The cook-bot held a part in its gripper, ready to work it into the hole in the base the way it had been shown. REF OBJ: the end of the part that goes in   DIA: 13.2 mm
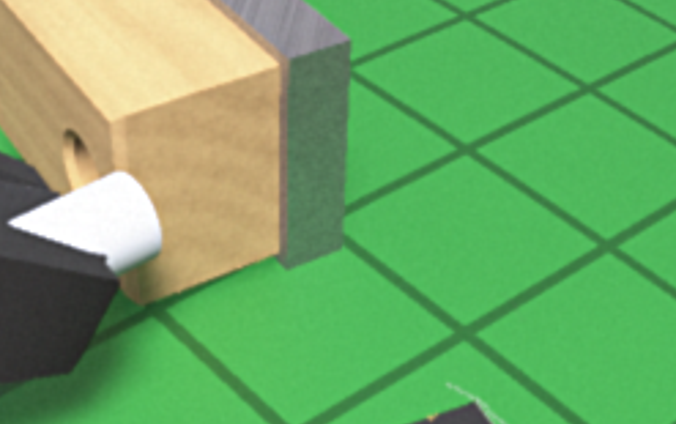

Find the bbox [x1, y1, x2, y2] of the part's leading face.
[109, 172, 161, 258]
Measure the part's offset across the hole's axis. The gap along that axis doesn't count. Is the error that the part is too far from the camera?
No
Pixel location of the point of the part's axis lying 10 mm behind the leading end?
x=74, y=244
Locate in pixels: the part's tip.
x=134, y=215
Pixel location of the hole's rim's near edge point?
x=95, y=173
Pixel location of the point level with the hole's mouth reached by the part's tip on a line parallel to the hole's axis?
x=141, y=213
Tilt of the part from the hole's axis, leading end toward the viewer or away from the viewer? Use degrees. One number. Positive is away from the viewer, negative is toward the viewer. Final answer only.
6
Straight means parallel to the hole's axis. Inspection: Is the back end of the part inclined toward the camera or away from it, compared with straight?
The back end is inclined 6° toward the camera.
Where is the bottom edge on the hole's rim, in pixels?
x=98, y=219
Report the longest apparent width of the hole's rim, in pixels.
87
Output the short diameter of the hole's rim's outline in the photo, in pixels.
24
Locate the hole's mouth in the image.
x=84, y=178
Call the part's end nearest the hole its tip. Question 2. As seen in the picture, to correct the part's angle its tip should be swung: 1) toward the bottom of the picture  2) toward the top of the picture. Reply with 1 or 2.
1
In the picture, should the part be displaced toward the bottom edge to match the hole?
No
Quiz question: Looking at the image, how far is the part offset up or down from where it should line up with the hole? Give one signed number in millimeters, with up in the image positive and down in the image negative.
-8 mm
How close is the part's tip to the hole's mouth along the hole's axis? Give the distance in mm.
1 mm
